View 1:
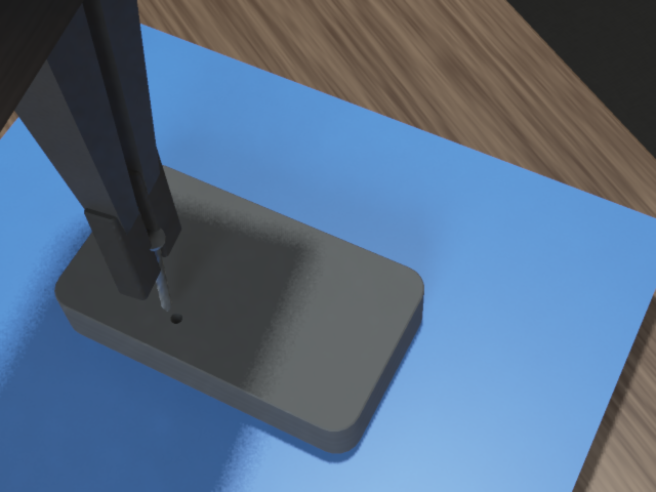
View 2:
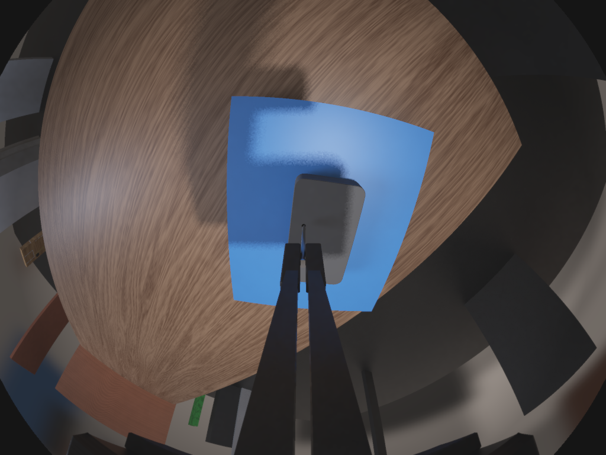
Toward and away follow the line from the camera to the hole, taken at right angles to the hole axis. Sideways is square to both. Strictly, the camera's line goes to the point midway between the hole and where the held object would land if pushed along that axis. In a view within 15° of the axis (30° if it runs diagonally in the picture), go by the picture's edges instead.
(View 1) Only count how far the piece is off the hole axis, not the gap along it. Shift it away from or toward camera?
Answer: Toward

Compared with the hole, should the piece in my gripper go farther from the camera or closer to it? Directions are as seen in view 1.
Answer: It should go closer to the camera.

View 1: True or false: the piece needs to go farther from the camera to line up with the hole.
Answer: False

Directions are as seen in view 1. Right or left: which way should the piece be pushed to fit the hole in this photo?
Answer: It should be pushed to the right.

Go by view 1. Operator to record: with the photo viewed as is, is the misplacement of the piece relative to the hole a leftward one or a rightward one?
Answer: Leftward

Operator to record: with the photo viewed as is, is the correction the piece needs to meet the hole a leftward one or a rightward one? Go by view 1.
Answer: Rightward

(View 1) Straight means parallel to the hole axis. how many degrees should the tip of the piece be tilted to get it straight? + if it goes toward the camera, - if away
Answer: +5°

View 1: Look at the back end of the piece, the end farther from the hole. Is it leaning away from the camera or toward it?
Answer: Toward it

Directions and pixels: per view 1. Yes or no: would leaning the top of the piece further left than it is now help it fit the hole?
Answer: yes
